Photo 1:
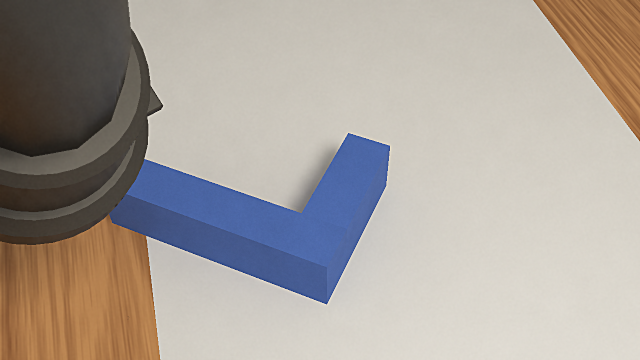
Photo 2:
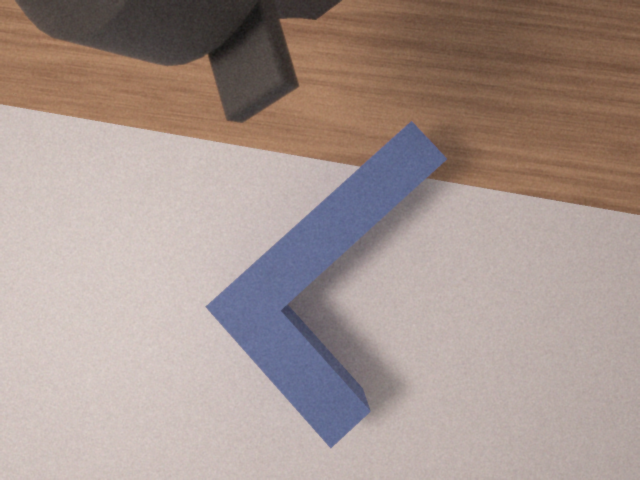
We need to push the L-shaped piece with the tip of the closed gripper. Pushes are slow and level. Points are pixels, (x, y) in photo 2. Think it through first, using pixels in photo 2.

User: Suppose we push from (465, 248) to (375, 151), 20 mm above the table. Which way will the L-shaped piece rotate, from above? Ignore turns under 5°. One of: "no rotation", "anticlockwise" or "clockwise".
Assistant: Center of mass: (320, 277)
Looking along the push, its line passes 62 mm right of the center of mass.
Pushing on the right turns it counterclockwise.
Answer: anticlockwise
